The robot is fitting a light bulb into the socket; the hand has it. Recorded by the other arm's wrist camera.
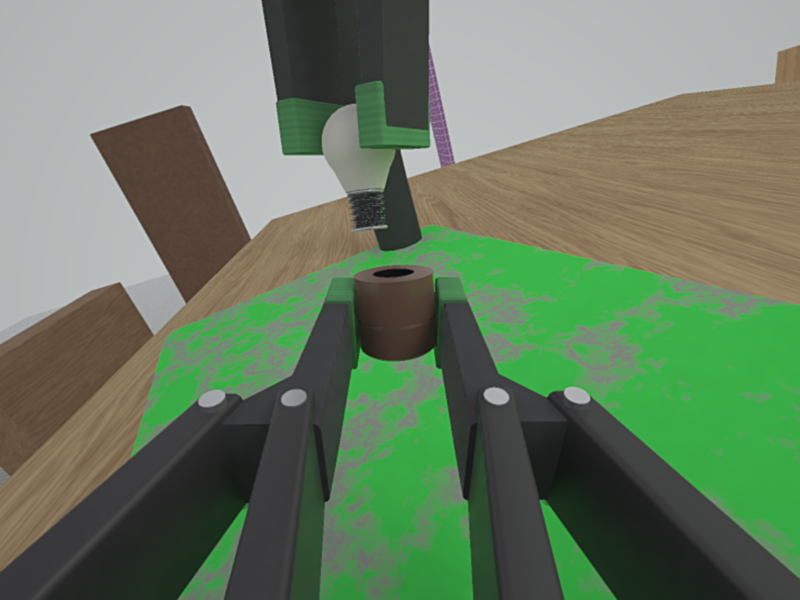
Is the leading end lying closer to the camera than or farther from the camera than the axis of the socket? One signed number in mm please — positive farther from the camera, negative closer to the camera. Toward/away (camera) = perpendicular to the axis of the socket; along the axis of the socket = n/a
9.5
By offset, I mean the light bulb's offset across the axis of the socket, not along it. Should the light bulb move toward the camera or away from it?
toward
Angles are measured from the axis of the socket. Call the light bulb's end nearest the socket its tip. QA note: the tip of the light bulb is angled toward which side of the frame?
Right
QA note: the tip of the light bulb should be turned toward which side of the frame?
Left
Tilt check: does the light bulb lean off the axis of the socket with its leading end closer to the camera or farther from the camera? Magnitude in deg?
6 degrees closer
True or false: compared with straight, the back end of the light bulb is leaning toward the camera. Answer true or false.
false
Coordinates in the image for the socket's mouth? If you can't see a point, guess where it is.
[393, 272]
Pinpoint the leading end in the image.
[369, 229]
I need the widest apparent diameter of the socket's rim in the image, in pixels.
42
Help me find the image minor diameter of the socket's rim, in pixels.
9
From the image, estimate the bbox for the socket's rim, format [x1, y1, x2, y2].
[372, 268, 414, 277]
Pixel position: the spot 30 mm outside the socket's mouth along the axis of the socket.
[385, 168]
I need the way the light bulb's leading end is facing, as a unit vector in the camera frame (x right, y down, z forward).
[0.11, 0.98, 0.17]
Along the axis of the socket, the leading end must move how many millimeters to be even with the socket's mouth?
12.3 mm
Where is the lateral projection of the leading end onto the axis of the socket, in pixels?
[390, 231]
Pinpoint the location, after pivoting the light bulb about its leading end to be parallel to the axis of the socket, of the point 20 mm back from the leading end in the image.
[363, 163]
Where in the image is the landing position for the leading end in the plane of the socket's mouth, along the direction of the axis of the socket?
[372, 268]
